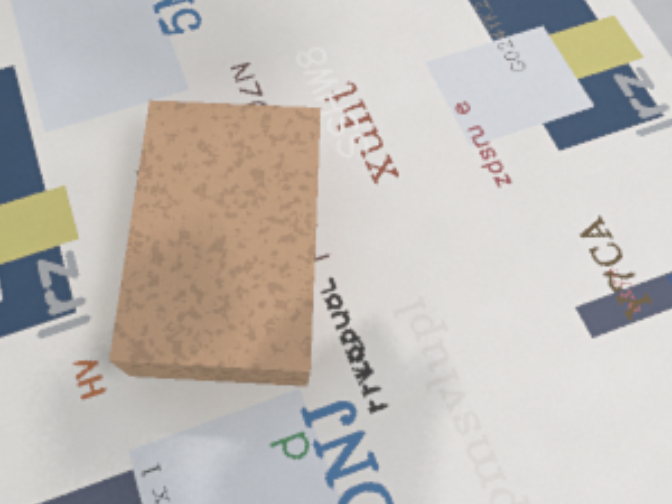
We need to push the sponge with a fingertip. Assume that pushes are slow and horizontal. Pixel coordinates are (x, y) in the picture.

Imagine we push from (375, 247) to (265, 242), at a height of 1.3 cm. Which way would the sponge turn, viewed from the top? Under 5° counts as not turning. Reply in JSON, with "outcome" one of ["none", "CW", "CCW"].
{"outcome": "none"}
